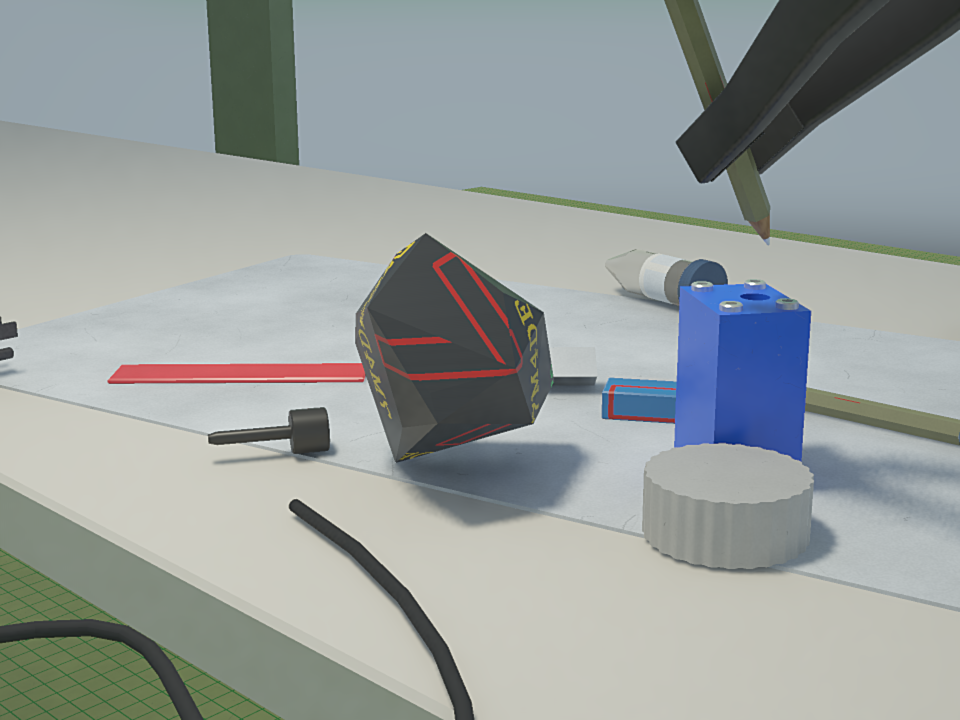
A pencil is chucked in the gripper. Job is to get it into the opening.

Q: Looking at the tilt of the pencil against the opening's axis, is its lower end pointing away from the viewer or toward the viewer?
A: Away
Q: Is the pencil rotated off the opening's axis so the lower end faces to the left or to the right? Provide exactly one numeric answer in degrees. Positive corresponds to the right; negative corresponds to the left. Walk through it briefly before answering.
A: Lower end at [768, 244]
50 mm back along its center line: [719, 107]
If it were straight, that would be at [778, 78]
The difference has a component of 55.9 px to the left
At about 3.49 px/mm, that's 55.9 / 3.49 = 16.0 mm
Its top leans asin(16.0 / 50) = 19° that way, so its lower end points to the right
Final answer: +19
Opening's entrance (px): [755, 296]
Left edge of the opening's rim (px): [739, 296]
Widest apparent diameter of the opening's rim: 31 px
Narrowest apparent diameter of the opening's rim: 7 px
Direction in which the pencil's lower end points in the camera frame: [0.40, 0.74, 0.54]
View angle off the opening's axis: 77°
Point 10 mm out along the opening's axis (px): [756, 265]
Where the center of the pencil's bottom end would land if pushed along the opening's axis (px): [765, 296]
